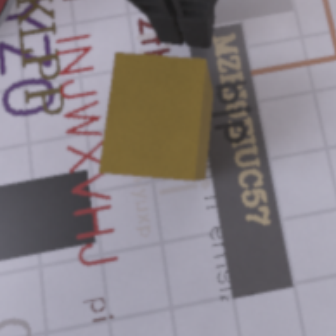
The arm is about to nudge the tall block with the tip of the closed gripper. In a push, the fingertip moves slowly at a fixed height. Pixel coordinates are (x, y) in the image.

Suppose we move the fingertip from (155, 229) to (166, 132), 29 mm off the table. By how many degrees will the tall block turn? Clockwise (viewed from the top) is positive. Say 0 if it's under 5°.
0
